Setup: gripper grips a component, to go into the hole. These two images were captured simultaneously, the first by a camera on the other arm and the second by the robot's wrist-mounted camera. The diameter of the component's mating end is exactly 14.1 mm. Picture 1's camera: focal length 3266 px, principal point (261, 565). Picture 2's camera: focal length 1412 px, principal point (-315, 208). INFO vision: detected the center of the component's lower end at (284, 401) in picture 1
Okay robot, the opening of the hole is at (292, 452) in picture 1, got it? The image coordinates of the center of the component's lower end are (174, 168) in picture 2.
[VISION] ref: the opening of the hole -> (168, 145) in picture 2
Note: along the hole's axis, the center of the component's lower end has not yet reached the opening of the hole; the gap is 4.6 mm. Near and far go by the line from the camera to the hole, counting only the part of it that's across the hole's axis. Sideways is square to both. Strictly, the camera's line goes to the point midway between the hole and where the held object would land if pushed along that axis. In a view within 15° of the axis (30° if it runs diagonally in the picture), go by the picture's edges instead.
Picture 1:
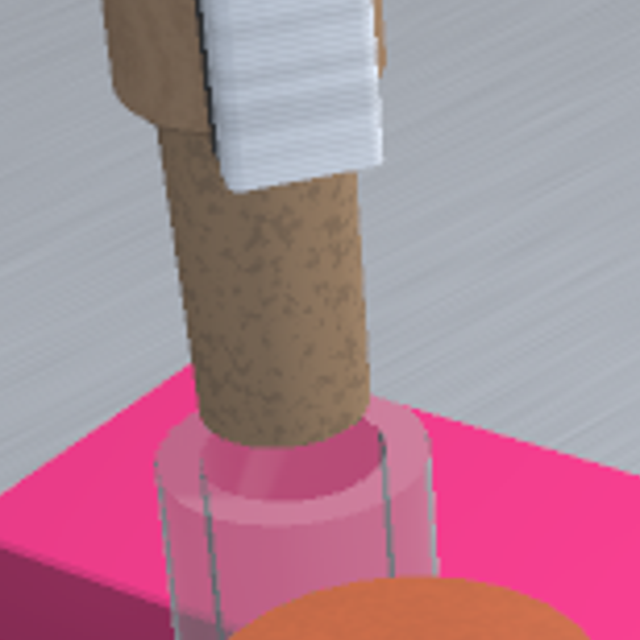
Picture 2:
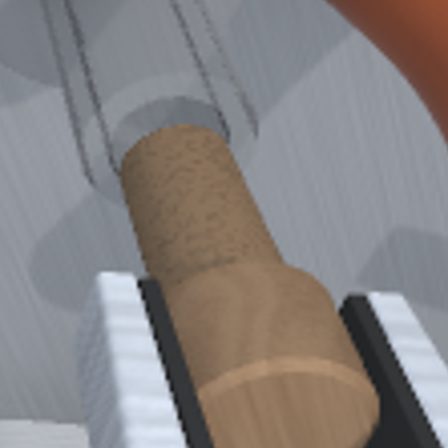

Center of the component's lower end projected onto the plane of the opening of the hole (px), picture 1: (289, 452)
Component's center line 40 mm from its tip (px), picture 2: (267, 409)
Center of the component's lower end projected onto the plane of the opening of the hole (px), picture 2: (167, 146)

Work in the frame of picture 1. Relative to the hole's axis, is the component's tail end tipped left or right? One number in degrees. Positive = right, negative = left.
-1

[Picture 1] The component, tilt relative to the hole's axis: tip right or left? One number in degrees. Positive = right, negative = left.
1
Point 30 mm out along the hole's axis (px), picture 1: (260, 100)
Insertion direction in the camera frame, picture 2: [0.07, -0.61, 0.79]
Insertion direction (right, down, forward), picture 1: [0.08, 0.84, 0.54]
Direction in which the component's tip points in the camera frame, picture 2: [0.04, -0.63, 0.77]
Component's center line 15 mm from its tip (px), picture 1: (266, 232)
